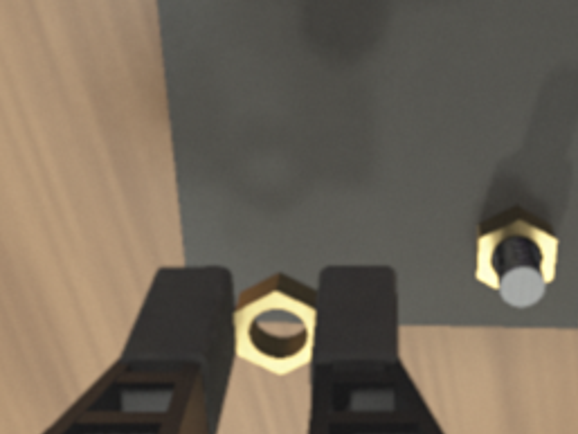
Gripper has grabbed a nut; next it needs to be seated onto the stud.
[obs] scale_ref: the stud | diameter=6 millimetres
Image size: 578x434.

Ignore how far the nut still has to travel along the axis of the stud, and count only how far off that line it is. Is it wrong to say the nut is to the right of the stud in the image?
Yes

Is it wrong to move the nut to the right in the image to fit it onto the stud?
No

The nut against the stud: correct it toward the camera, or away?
toward the camera
